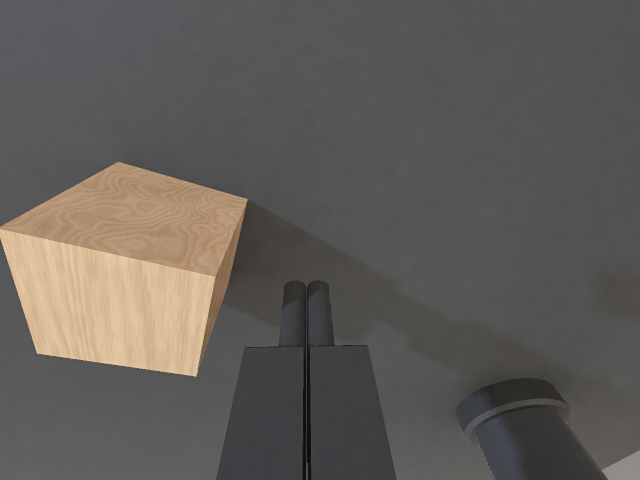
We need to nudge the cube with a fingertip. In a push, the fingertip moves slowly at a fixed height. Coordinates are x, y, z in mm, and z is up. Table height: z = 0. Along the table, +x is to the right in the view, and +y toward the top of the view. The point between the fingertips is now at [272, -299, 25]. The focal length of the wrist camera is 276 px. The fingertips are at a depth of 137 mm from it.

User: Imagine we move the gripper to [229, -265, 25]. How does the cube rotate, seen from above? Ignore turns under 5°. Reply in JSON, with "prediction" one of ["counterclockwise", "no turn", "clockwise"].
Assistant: {"prediction": "counterclockwise"}
